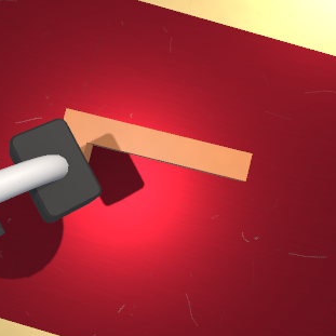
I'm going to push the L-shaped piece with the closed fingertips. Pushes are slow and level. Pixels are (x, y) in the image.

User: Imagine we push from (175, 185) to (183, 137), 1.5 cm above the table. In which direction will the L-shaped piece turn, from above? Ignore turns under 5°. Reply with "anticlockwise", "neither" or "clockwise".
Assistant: anticlockwise
